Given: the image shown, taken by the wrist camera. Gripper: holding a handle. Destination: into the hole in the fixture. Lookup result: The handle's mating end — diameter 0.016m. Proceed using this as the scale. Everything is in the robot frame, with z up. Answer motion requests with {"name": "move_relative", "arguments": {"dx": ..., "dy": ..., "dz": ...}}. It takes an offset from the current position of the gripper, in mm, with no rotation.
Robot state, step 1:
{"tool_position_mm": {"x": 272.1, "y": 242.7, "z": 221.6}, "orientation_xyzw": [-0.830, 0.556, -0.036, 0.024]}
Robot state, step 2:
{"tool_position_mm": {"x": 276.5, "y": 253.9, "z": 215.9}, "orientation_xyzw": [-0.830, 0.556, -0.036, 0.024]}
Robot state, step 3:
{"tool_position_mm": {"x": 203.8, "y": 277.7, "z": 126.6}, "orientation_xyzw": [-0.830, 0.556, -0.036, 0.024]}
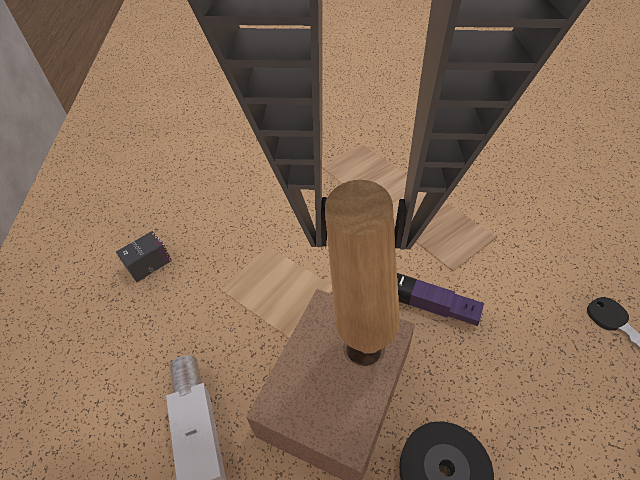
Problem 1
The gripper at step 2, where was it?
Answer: {"x": 276.5, "y": 253.9, "z": 215.9}

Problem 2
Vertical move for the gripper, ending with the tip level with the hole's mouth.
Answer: {"name": "move_relative", "arguments": {"dx": 0.0, "dy": 0.0, "dz": -9.3}}
